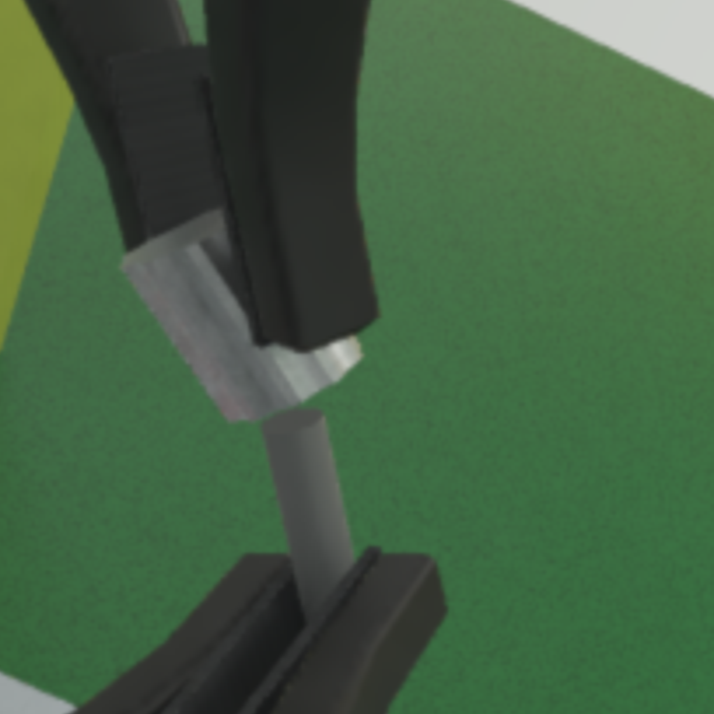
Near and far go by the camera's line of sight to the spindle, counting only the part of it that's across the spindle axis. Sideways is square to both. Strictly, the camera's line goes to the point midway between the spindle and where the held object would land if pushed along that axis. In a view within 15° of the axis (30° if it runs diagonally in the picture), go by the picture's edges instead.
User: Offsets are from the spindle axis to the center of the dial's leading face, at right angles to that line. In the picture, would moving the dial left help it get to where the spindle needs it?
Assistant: Yes

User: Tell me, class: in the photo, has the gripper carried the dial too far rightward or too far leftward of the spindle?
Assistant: It has carried it too far rightward.

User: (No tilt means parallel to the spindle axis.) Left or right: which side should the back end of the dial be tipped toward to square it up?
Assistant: Right

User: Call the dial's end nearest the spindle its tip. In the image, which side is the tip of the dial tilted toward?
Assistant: Right

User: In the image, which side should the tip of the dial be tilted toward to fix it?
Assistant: Left

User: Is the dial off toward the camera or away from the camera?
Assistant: away from the camera
